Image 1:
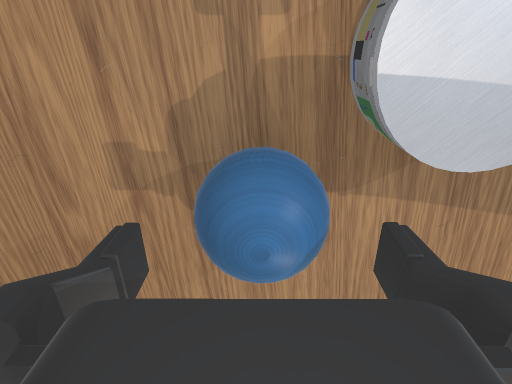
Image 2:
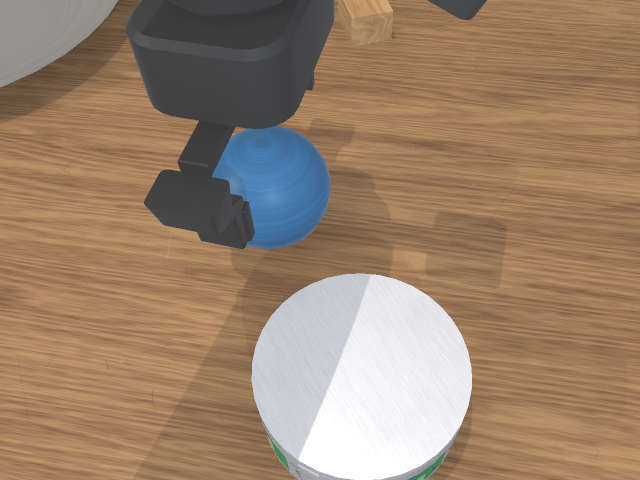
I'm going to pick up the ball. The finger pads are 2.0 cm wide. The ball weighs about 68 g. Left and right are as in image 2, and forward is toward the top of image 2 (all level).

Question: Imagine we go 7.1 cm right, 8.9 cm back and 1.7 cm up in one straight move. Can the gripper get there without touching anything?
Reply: Yes
